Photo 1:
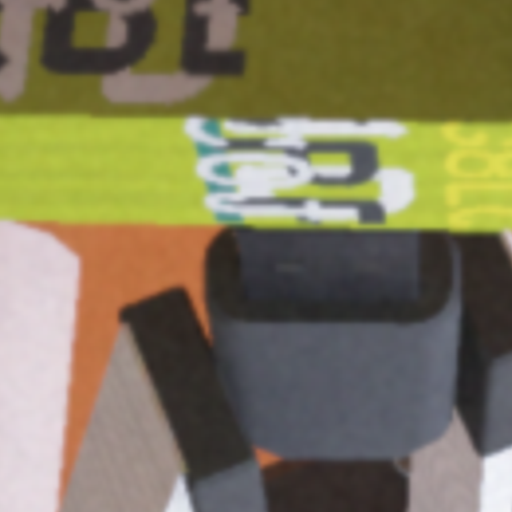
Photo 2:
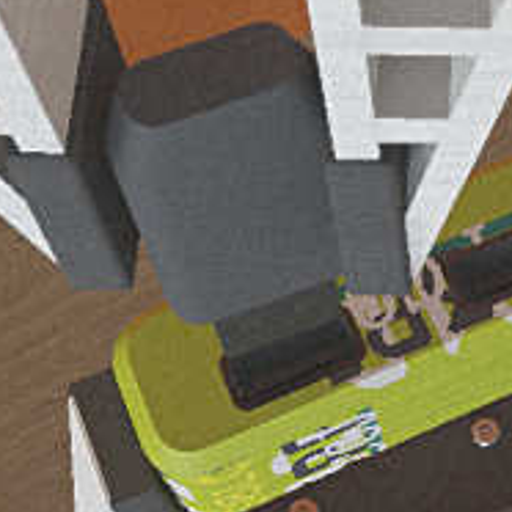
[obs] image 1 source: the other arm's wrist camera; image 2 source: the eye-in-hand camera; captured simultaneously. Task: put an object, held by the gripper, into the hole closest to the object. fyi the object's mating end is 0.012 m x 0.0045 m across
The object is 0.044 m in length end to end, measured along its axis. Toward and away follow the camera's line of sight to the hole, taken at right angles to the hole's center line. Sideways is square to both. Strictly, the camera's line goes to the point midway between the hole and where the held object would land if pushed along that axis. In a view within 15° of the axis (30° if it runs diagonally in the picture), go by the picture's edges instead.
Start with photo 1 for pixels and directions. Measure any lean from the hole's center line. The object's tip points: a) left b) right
b
